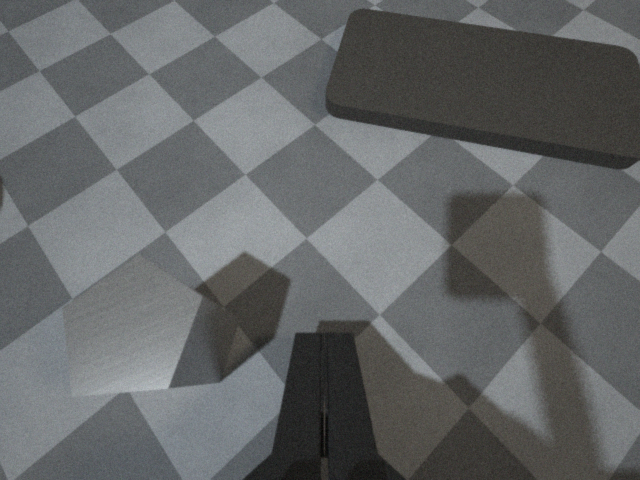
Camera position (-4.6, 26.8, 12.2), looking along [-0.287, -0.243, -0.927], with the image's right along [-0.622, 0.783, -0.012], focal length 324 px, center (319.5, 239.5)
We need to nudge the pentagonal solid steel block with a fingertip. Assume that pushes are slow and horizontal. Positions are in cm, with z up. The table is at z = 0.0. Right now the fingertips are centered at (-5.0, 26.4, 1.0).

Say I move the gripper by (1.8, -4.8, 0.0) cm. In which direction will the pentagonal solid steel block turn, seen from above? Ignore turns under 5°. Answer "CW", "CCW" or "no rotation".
CCW

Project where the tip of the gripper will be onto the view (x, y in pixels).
(182, 305)

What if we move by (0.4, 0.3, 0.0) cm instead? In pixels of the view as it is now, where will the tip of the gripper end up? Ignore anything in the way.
(323, 369)

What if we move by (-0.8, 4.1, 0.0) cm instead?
(448, 421)

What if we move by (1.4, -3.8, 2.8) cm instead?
(177, 300)
